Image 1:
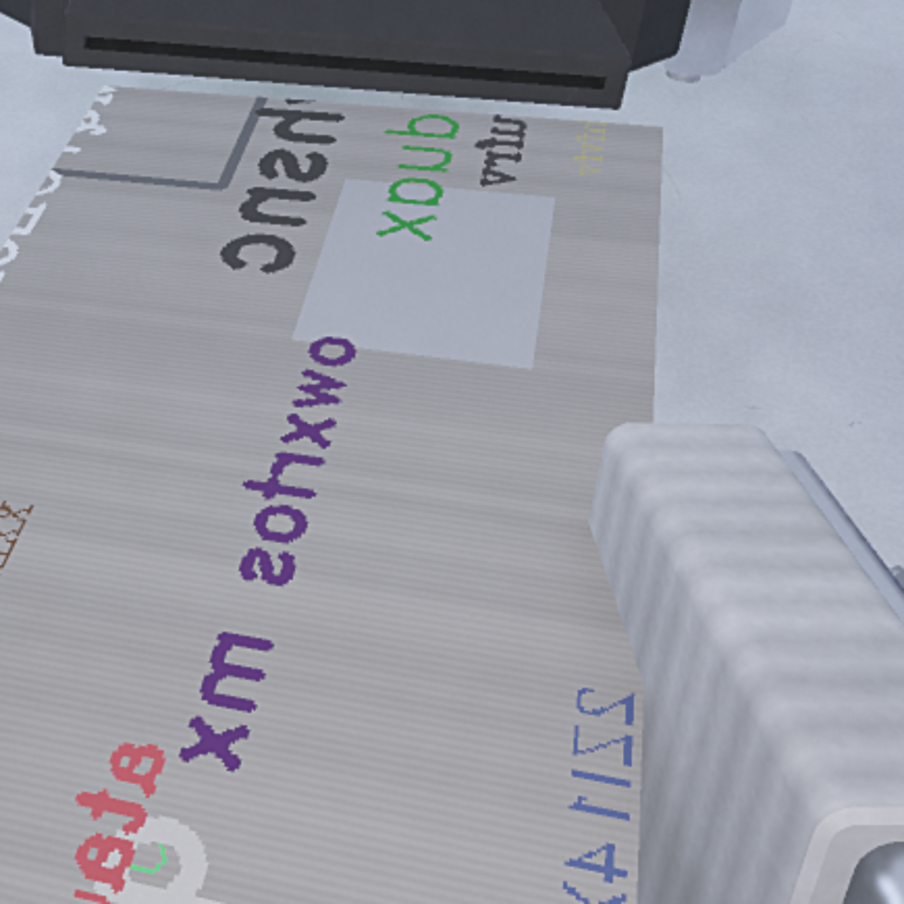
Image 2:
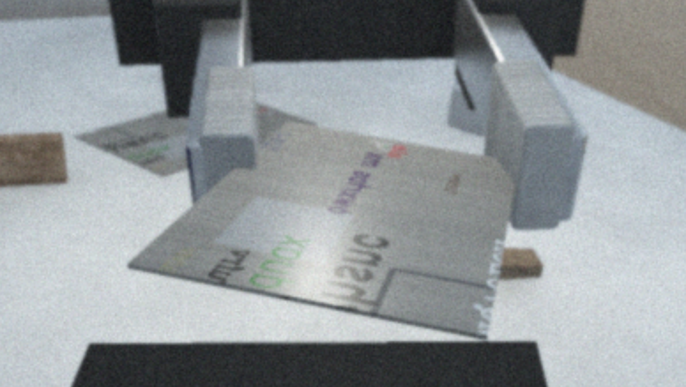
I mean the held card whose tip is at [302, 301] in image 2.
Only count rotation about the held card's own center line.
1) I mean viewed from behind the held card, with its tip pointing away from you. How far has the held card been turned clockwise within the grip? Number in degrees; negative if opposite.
-7
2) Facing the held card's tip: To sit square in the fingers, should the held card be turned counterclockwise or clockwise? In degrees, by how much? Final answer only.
Counterclockwise, 7°
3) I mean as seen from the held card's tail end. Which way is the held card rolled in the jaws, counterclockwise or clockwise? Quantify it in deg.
Counterclockwise, 7°
